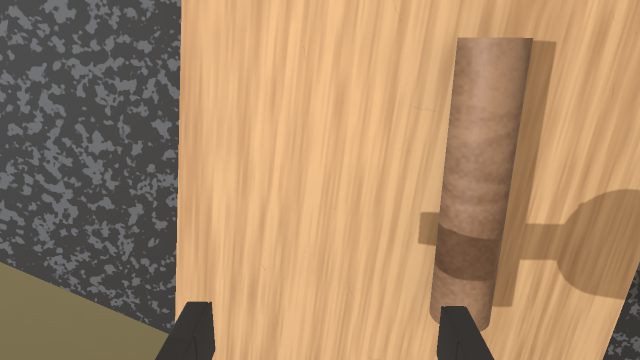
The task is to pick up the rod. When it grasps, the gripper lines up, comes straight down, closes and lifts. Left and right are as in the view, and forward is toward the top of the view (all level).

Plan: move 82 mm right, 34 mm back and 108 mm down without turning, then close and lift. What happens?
It's held firmly, and lifts cleanly.

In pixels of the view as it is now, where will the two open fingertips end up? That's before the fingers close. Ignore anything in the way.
(397, 264) and (527, 266)
